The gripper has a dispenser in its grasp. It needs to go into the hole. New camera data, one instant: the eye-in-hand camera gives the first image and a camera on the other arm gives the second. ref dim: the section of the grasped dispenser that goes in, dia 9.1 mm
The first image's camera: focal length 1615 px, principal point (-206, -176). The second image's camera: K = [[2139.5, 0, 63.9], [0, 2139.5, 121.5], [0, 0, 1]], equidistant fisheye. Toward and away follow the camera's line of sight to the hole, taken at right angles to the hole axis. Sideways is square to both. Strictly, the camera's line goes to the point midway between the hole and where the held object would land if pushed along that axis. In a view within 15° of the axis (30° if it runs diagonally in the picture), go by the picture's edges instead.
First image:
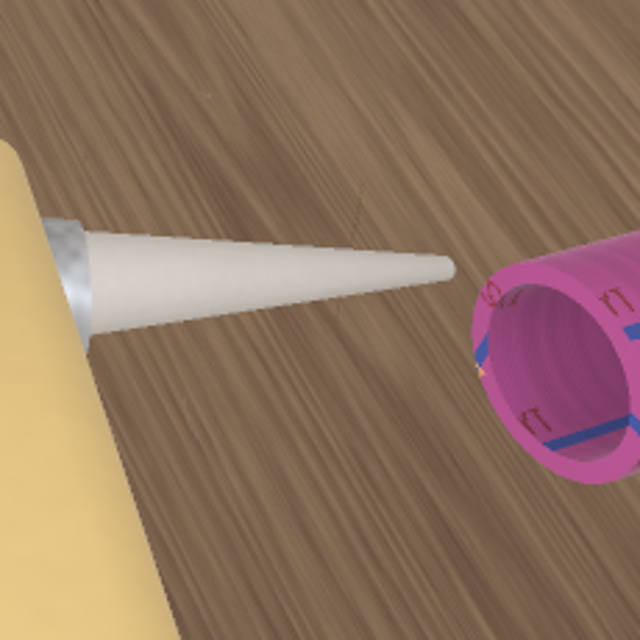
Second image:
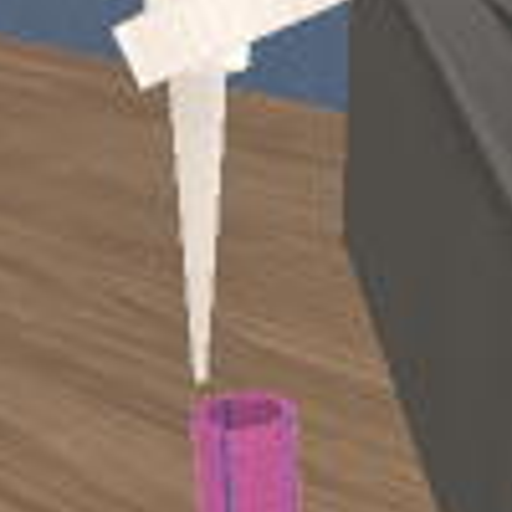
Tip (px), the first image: (445, 267)
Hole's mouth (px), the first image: (555, 371)
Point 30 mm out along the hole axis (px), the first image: (229, 472)
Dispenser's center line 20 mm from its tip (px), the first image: (245, 276)
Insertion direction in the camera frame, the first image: [0.92, -0.10, 0.39]
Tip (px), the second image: (200, 380)
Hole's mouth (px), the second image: (243, 412)
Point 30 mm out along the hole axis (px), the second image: (230, 229)
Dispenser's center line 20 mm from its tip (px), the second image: (199, 255)
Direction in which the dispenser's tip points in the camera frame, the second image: [0.02, 1.00, 0.09]
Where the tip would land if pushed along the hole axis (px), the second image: (201, 397)
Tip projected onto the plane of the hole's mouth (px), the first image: (473, 260)
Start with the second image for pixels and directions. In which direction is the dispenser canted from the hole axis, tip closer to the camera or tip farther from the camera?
Closer
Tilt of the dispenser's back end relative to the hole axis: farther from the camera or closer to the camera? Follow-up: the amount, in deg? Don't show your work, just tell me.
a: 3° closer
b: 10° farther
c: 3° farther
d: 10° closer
b
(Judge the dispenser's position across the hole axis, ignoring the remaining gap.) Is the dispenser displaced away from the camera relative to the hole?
Yes
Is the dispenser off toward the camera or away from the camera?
away from the camera
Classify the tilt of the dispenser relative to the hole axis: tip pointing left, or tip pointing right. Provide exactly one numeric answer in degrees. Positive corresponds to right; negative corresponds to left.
-4
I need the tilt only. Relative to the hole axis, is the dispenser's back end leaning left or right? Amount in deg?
4° right
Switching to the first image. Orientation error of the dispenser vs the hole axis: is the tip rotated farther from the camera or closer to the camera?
Farther
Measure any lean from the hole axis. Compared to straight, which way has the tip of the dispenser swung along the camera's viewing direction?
Away from the camera
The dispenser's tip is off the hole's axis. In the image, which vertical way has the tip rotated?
Down
